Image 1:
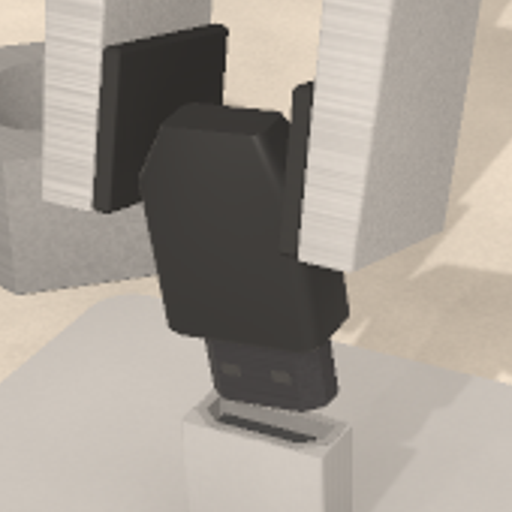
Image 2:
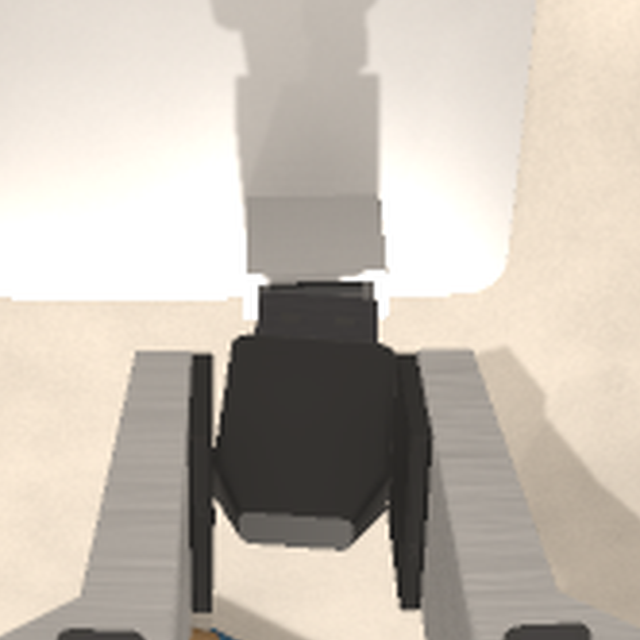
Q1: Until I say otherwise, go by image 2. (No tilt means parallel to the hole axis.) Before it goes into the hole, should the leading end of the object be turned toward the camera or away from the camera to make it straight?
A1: away

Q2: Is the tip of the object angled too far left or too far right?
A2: Too far right

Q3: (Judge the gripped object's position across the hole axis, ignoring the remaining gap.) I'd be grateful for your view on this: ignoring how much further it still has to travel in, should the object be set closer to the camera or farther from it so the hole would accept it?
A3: farther

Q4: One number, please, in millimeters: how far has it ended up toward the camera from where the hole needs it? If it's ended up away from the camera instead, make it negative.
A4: +0.9 mm

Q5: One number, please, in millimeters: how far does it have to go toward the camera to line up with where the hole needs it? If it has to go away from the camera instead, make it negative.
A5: -0.9 mm
